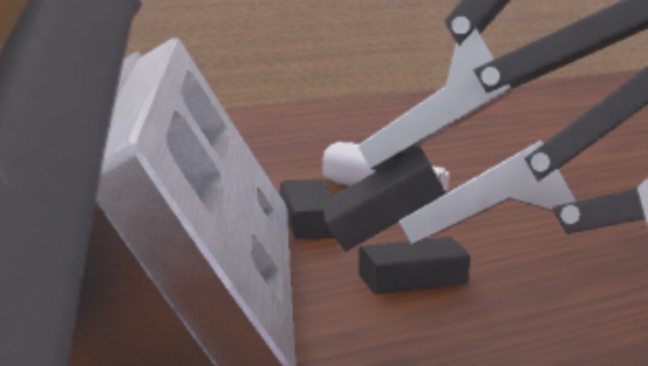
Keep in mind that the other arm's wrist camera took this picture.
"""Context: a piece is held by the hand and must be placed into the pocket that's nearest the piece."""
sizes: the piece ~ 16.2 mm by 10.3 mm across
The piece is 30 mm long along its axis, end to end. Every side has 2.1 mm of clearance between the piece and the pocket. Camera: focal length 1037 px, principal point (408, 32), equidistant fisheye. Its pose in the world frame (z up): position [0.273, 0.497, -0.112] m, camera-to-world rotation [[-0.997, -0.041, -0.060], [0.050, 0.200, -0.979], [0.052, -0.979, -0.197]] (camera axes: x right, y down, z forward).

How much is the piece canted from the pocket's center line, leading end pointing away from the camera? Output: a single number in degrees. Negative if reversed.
0.0
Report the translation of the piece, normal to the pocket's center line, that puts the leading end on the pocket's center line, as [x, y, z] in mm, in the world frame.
[-0.1, 0.9, -0.1]
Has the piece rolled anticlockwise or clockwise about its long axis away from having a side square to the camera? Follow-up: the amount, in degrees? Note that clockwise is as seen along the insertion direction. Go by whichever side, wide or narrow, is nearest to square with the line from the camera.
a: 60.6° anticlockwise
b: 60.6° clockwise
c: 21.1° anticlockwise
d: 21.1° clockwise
c
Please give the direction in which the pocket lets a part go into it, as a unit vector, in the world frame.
[0.84, 0.07, -0.54]
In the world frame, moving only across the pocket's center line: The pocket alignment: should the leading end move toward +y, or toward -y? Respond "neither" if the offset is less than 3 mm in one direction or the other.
neither
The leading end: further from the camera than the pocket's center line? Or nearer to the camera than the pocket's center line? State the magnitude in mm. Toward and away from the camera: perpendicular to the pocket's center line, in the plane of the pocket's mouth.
Unclear from this view: somewhere between 1.0 mm nearer and 10.0 mm further. I'd look again from closer, or from another side.
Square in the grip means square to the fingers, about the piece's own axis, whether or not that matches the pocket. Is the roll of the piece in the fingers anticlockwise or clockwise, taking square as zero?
Anticlockwise
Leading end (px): (333, 226)
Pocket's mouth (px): (266, 266)
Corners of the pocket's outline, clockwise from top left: (252, 230), (280, 271), (281, 304), (251, 261)
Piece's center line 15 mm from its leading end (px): (383, 198)
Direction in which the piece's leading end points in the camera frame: [-0.86, 0.50, -0.01]
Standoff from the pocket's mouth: 20.8 mm
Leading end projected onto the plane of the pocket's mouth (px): (266, 264)
